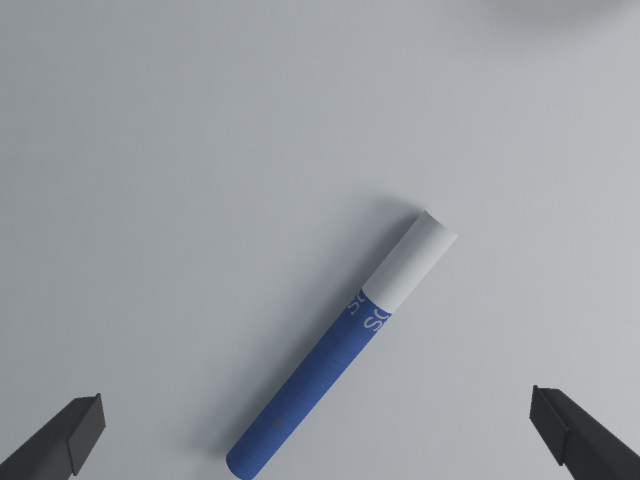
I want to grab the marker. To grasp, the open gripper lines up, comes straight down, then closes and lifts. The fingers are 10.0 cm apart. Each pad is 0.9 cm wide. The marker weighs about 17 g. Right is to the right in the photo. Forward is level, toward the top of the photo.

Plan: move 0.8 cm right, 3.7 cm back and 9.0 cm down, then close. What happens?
It's held firmly, and lifts cleanly.
